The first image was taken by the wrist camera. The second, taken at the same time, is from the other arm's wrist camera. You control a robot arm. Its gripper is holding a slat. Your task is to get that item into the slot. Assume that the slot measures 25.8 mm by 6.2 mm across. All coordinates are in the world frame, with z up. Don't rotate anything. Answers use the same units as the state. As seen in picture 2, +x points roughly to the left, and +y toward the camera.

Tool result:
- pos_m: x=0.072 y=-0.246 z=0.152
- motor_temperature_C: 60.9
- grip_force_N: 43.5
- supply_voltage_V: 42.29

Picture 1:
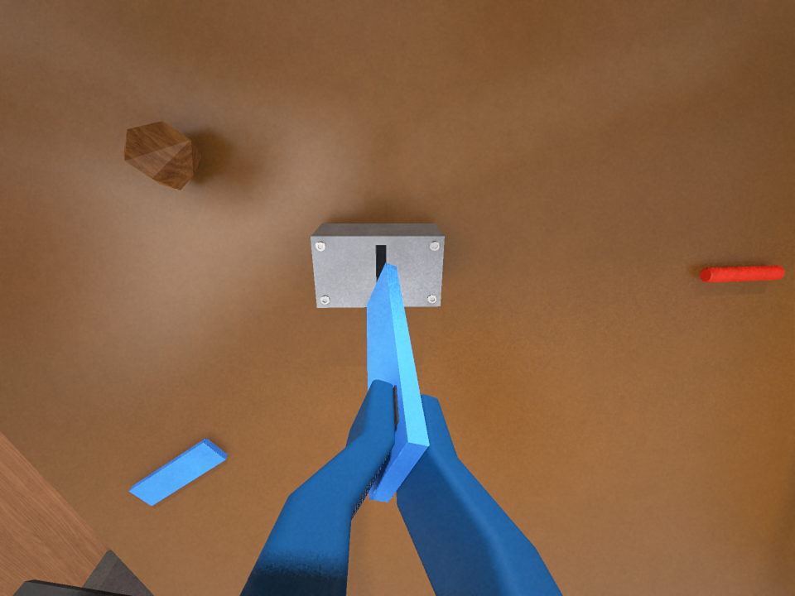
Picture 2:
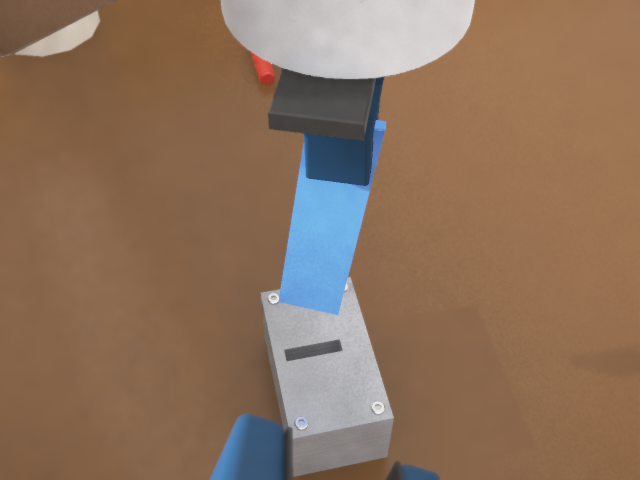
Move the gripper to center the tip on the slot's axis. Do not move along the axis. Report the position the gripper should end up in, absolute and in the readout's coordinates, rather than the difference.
x=0.070 y=-0.246 z=0.152
